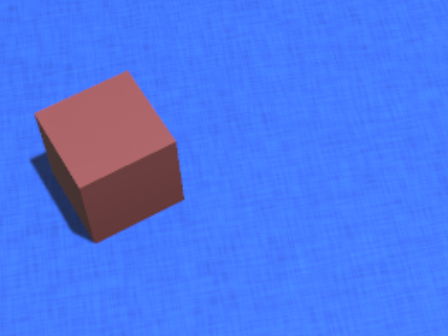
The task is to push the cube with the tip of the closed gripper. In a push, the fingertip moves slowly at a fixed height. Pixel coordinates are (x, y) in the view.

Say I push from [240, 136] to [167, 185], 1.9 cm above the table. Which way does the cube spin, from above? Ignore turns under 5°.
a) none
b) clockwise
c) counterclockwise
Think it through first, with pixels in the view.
In the view, it goes mostly left.
The center of mass is at [111, 157]. Projected to the push's height, it's at [112, 164].
The push's line passes below the center of mass.
Pushing left, below the center of mass, turns it clockwise.
Answer: b
